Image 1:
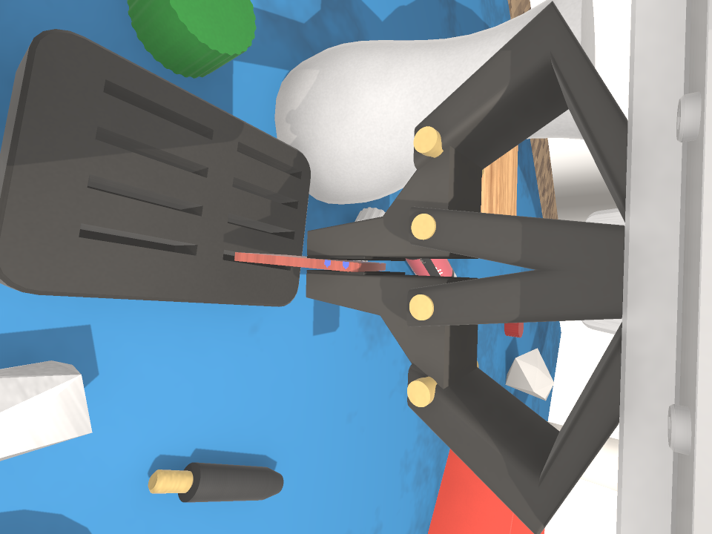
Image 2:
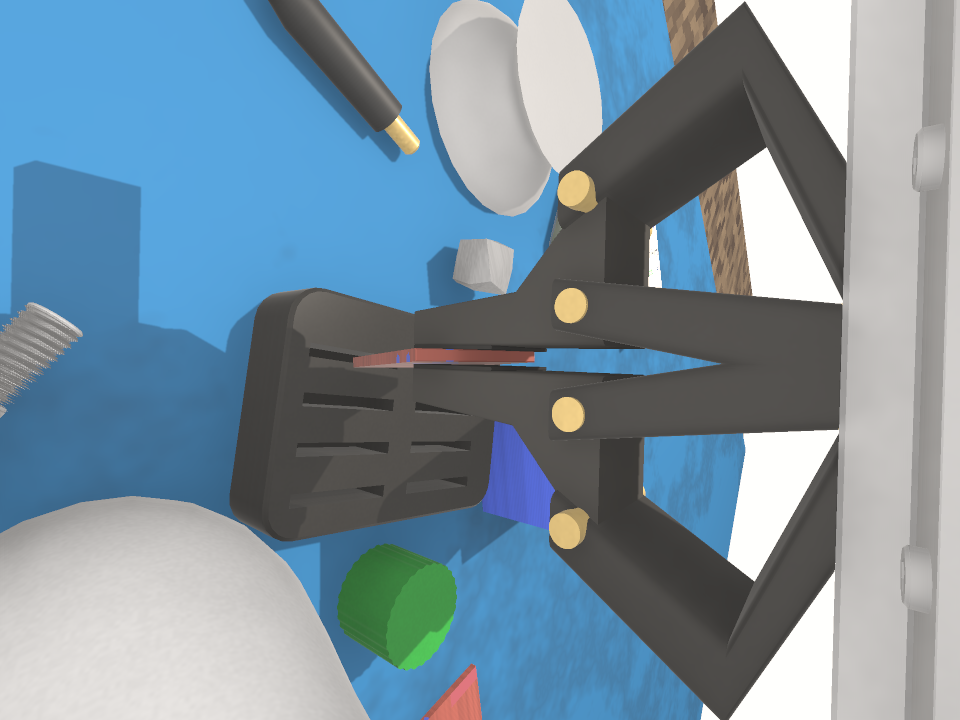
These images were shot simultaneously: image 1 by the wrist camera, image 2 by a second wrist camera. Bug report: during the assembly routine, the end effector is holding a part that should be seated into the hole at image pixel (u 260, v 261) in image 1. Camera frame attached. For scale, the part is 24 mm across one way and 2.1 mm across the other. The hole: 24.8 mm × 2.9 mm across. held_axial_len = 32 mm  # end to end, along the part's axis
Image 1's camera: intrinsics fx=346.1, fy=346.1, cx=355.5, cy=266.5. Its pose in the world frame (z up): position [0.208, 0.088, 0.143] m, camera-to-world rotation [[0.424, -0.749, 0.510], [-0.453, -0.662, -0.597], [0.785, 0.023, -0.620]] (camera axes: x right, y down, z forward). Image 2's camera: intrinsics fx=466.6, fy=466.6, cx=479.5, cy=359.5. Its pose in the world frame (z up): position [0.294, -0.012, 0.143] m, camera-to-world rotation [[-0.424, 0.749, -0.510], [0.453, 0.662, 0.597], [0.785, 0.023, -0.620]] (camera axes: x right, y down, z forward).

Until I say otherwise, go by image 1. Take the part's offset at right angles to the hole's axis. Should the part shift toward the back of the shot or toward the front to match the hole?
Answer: Toward the back
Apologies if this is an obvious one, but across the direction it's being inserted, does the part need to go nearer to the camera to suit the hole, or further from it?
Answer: further
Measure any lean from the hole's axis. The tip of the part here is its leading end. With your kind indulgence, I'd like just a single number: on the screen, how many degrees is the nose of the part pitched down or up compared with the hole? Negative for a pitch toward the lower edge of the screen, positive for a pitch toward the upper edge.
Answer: +3.8°
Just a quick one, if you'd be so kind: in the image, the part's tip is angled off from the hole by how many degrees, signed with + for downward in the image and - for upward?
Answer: -3.8°
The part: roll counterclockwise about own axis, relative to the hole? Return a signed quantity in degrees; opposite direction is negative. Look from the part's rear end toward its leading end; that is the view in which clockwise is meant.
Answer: +6.7
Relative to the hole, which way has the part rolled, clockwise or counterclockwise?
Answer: counterclockwise
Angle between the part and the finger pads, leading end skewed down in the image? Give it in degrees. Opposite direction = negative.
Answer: -3.4
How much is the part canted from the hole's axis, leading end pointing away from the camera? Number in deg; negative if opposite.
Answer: -19.2
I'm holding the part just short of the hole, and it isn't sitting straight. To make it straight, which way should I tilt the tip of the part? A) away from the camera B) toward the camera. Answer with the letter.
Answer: A
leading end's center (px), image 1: (262,257)
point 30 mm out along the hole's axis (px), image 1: (332,262)
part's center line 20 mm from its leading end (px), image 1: (329,263)
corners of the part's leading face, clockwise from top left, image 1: (234,252), (285,254), (285,261), (233,260)
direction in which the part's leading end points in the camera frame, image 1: [-0.94, -0.09, 0.33]
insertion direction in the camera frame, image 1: [-0.78, -0.02, 0.62]
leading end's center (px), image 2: (404,362)
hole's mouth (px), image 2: (357,357)
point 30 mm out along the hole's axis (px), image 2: (455,360)
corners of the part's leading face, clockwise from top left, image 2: (352,357), (450,358), (451,367), (352,367)
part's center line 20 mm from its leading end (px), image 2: (446,358)
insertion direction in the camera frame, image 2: [-0.78, -0.02, 0.62]
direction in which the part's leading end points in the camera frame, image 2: [-0.54, 0.04, 0.84]
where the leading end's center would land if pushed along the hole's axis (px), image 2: (378,361)
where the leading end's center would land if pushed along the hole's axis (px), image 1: (243,257)
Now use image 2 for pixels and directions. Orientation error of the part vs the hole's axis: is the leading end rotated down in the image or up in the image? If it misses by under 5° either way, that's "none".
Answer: none
